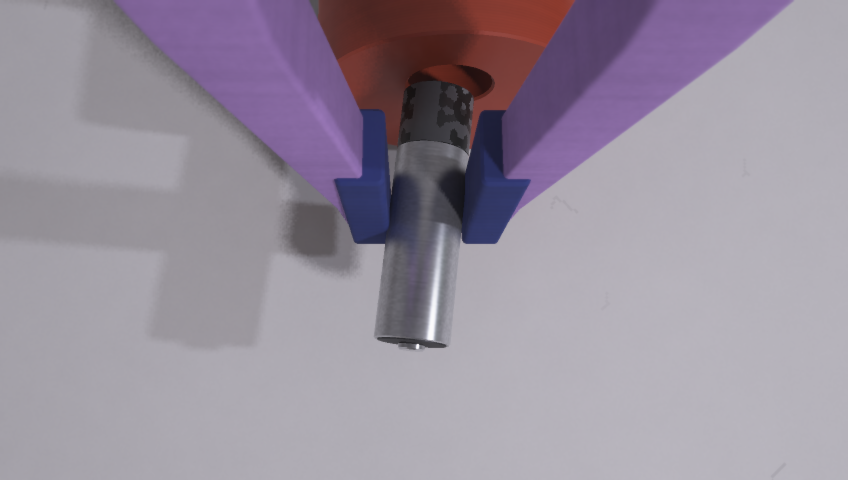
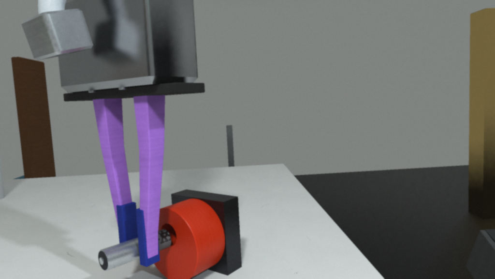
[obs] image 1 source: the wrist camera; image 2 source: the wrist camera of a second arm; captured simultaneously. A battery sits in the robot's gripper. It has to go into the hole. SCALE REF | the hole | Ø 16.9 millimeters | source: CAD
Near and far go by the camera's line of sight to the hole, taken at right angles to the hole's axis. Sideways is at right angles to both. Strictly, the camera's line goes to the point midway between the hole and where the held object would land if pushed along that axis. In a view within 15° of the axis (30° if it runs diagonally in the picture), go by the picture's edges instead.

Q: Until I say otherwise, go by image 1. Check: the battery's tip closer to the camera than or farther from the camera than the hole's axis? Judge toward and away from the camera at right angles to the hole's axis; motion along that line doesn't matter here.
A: Farther

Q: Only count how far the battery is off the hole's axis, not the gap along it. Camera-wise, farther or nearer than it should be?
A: Farther

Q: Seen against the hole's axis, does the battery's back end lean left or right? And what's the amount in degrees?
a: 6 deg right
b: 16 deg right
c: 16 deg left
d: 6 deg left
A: d
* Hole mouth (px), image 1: (449, 85)
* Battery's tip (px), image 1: (439, 95)
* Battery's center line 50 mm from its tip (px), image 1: (411, 343)
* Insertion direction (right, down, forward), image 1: [-0.01, -0.97, 0.24]
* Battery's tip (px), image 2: (165, 238)
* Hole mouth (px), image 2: (168, 234)
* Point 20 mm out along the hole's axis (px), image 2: (147, 243)
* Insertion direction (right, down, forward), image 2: [0.59, -0.11, 0.80]
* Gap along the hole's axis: 0.9 mm
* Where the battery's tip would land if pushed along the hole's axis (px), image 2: (166, 237)
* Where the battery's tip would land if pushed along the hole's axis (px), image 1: (439, 91)

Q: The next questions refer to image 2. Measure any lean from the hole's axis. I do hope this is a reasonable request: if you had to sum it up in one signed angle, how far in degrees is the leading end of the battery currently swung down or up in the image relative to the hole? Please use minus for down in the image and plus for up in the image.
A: -3°

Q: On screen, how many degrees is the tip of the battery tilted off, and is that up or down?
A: 3°, down

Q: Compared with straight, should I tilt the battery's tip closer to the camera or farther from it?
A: Farther from the camera.
